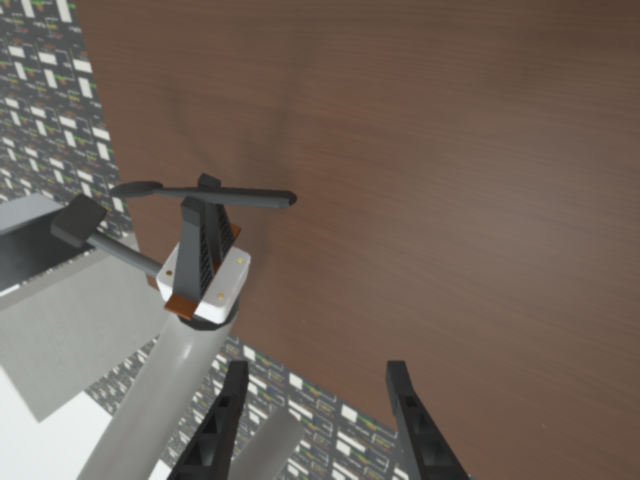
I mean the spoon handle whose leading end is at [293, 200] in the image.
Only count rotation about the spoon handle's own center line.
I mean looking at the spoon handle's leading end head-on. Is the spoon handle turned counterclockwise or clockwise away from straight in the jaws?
Clockwise
